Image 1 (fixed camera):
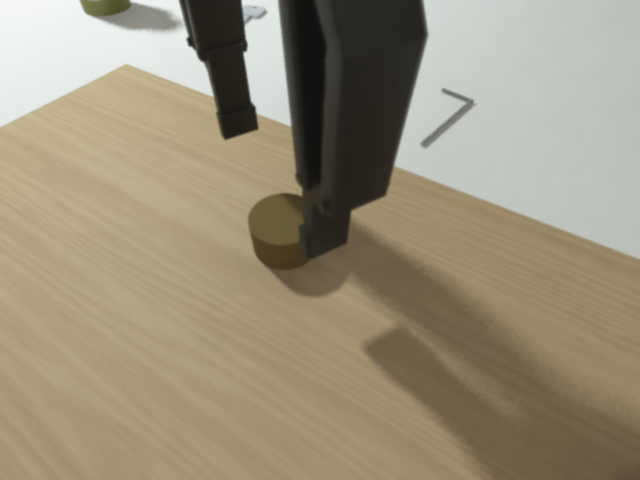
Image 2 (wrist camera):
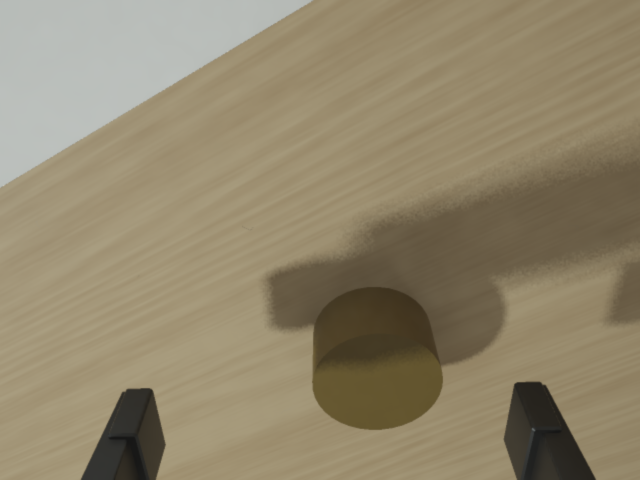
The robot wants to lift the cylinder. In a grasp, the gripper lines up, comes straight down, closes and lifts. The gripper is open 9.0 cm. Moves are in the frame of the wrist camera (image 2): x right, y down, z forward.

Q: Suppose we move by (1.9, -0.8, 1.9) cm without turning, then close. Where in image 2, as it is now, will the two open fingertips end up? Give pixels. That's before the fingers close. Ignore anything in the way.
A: (242, 368) and (552, 363)

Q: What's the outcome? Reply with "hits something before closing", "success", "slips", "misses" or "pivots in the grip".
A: success

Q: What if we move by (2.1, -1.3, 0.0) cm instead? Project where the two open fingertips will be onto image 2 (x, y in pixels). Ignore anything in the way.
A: (239, 366) and (587, 360)
